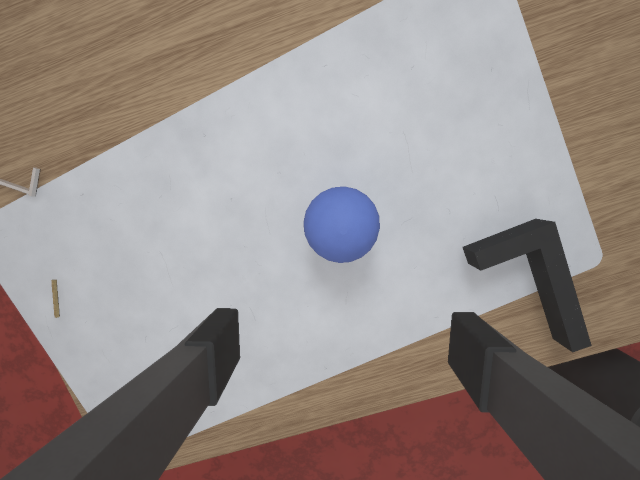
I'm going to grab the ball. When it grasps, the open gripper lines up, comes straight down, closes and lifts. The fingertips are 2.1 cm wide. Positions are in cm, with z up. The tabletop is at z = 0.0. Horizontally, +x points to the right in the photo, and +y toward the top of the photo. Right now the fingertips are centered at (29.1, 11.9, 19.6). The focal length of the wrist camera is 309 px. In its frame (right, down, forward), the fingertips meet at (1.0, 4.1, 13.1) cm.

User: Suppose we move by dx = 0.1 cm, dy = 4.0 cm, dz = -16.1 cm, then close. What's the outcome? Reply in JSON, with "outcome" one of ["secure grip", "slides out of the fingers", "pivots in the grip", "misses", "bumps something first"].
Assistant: {"outcome": "secure grip"}
